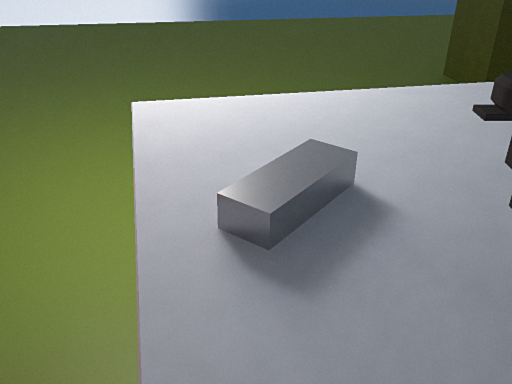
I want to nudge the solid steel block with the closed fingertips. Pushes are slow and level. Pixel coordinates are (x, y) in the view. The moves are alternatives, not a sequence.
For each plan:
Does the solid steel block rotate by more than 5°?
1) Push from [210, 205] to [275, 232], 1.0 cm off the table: Yes.
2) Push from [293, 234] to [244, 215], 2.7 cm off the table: Yes.
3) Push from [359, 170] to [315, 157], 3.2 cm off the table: Yes.
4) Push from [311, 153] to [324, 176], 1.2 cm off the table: Yes.
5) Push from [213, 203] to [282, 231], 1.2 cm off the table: Yes.
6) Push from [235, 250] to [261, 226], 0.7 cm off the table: No.
